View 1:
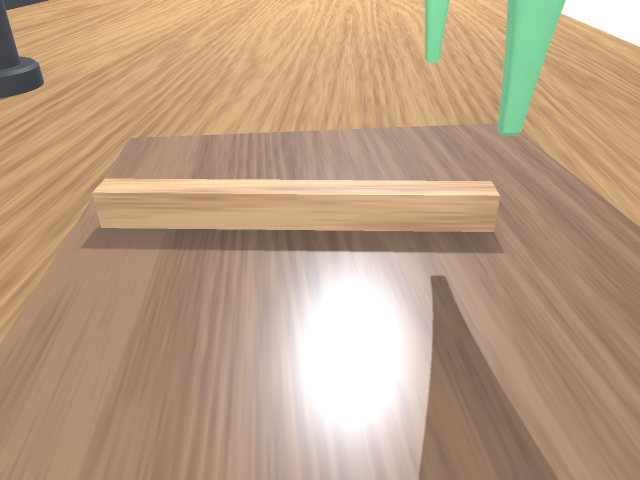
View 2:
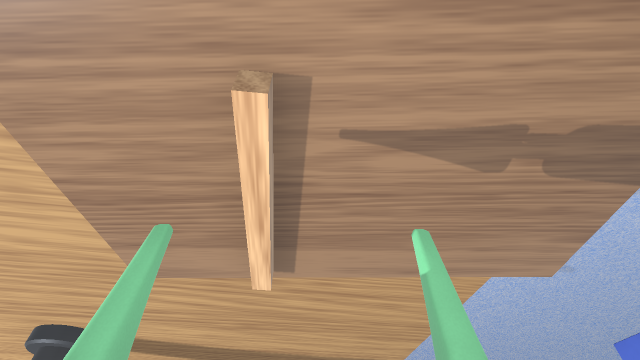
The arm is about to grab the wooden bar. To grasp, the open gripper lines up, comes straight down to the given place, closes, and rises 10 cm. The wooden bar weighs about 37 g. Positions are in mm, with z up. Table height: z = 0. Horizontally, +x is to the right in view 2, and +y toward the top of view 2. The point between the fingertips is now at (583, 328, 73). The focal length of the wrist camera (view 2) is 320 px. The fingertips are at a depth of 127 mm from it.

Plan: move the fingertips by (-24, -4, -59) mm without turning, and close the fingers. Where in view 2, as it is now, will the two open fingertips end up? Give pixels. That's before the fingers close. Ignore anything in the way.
(166, 141) and (344, 145)

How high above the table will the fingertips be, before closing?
14 mm

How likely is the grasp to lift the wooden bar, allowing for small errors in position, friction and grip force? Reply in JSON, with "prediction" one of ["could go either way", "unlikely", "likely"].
{"prediction": "likely"}

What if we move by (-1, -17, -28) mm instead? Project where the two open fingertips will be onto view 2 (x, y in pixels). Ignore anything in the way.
(201, 203) and (393, 207)

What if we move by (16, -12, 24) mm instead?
(204, 302) and (461, 307)

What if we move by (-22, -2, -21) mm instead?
(140, 192) and (353, 196)

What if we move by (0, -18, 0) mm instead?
(185, 252) and (403, 257)

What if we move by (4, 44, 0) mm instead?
(136, 140) and (454, 146)

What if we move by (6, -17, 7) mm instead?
(194, 264) and (421, 269)
